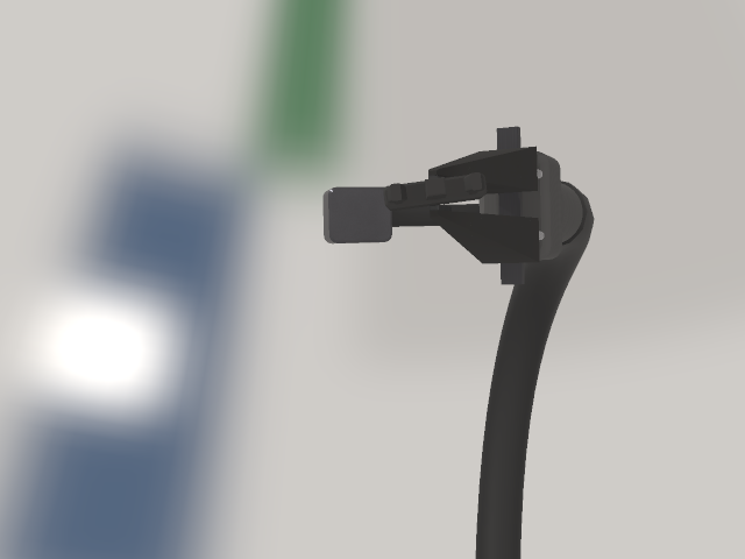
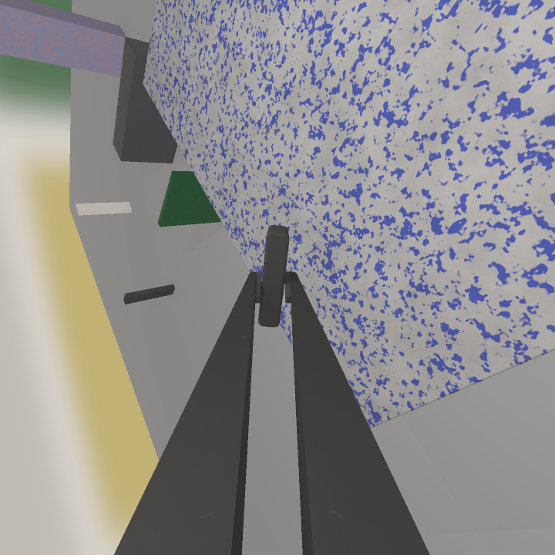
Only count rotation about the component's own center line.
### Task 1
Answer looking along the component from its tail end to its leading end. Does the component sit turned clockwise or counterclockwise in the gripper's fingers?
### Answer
Clockwise
